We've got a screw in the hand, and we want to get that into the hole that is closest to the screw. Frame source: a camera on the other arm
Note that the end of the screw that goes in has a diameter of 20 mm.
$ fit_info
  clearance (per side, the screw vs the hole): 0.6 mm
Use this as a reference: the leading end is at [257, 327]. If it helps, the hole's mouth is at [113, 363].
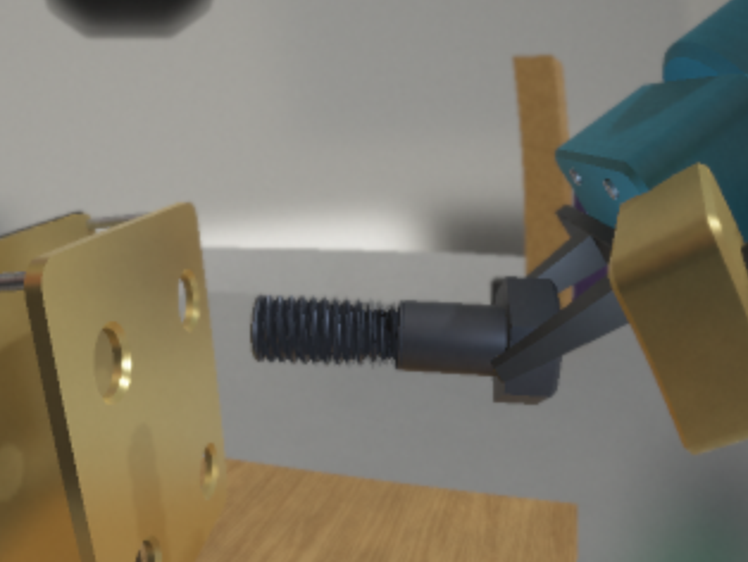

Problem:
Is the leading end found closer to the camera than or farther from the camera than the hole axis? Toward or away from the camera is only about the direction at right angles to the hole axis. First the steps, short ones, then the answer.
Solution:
Leading end at [257, 327], hole at [113, 363]
Gap along the axis ≈ 42.4 mm
Pushed straight in, it lands at [124, 330]
Its miss has a component of 11.0 px farther from the camera
Scale that way ≈ 1.43 px/mm
Offset = 11.0 / 1.43 = 7.7 mm
Final answer: Farther
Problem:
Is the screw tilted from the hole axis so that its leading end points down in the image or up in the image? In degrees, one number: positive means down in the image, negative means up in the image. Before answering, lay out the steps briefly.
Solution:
Leading end at [257, 327]
50 mm back along its center line: [432, 337]
If it were straight, that would be at [432, 325]
The difference has a component of 11.3 px down in the image
At about 3.68 px/mm, that's 11.3 / 3.68 = 3.1 mm
Its tail end leans asin(3.1 / 50) = 4° that way, so its leading end points up in the image
Final answer: -4
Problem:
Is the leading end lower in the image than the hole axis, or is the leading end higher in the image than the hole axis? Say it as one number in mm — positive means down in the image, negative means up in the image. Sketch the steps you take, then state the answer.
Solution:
Leading end at [257, 327], hole at [113, 363]
Gap along the axis ≈ 42.4 mm
Pushed straight in, it lands at [124, 330]
Its miss has a component of 32.0 px up in the image
Scale that way ≈ 3.28 px/mm
Offset = 32.0 / 3.28 = 9.8 mm
Final answer: -9.8
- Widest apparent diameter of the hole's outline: 71 px
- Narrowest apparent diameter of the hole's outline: 31 px
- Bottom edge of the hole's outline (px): [114, 398]
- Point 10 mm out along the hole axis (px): [144, 363]
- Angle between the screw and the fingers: 36°
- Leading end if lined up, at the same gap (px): [251, 362]
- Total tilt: 4°
